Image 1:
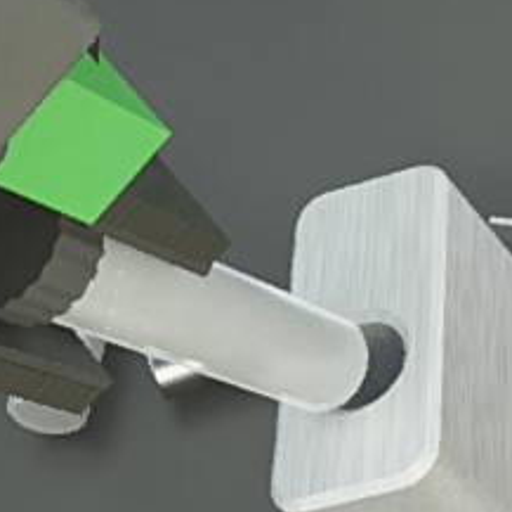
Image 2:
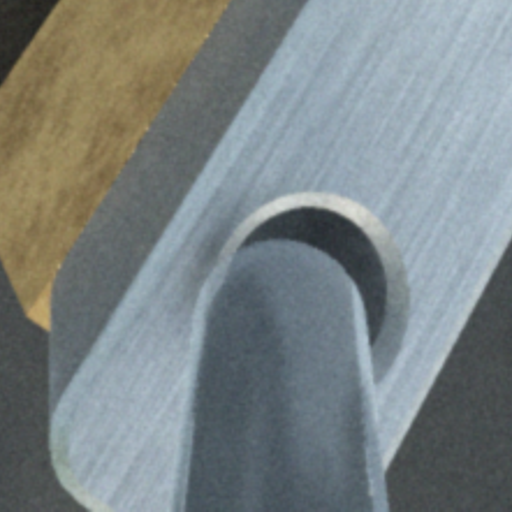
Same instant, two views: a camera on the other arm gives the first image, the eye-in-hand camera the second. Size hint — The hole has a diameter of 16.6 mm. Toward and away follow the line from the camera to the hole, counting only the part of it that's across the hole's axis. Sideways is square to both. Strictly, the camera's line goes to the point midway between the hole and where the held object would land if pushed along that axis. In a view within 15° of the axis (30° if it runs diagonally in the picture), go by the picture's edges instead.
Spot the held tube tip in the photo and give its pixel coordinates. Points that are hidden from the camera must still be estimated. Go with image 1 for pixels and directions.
(329, 365)
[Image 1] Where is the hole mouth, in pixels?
(355, 360)
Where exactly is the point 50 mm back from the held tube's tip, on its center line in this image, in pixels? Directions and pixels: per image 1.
(126, 285)
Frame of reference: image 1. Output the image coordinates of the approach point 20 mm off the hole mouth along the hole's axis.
(292, 299)
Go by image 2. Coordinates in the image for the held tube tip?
(279, 320)
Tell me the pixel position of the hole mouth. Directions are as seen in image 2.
(309, 304)
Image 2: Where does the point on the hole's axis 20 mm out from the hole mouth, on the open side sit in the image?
(363, 401)
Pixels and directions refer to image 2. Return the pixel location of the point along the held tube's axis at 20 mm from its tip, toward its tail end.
(278, 477)
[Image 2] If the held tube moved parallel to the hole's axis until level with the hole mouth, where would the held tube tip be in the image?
(273, 306)
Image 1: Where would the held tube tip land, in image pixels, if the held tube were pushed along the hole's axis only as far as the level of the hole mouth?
(339, 374)
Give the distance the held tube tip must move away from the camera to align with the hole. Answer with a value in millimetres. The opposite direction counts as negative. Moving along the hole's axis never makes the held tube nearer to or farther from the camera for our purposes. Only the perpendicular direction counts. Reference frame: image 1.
-0.4
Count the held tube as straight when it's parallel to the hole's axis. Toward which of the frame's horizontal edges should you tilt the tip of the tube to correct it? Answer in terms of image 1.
Toward the bottom edge
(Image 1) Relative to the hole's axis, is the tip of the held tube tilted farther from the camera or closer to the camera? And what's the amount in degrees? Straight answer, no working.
Farther, 9°
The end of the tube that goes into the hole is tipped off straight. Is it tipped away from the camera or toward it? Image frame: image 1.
away
